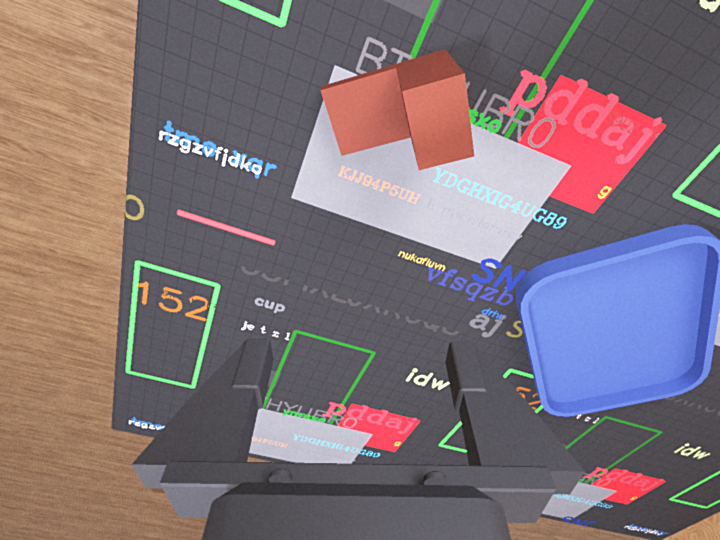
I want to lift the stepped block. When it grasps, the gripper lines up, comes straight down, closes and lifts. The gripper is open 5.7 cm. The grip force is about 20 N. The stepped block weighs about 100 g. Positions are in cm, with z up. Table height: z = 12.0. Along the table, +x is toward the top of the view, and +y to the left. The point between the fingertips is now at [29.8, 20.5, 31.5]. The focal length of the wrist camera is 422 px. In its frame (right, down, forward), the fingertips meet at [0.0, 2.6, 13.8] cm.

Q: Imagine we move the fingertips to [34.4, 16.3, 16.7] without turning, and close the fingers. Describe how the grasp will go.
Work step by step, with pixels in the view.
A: Open fingertips: [387, 83] and [492, 85]
Their height above the table: 4.7 cm
Way in: clear.
The fingers overlap it by 1.8 cm from their tips.
Width at the pads: 3.3 cm
Once gripped, the pads press on it about 5° from head-on.
Weight: about 100 g
Center of mass: [417, 108], 1.9 cm horizontally from the middle of where it's gripped
The pads can hold that.
Answer: It's held firmly, and lifts cleanly.

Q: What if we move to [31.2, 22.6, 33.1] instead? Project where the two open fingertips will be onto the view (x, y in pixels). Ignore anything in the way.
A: [179, 356] and [385, 359]

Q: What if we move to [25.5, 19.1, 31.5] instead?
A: [321, 426] and [468, 428]
